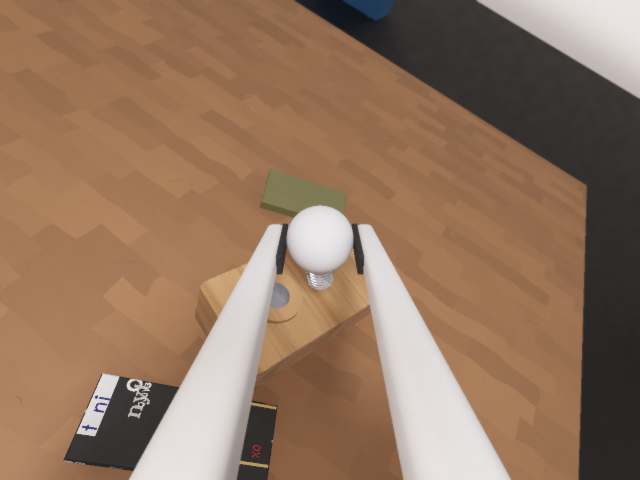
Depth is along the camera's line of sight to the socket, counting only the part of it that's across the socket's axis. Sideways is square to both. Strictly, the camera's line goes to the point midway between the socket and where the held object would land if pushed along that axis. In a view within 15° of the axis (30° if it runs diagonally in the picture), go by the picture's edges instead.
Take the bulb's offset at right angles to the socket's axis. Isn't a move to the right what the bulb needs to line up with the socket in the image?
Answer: No
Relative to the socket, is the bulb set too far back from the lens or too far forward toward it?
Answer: Too far back from the lens, 13.5 mm.
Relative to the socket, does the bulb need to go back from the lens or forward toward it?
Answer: Forward toward the lens, 13.5 mm.
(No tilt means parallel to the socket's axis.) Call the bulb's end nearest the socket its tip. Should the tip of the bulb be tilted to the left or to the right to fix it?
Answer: The tip should be tilted to the left.
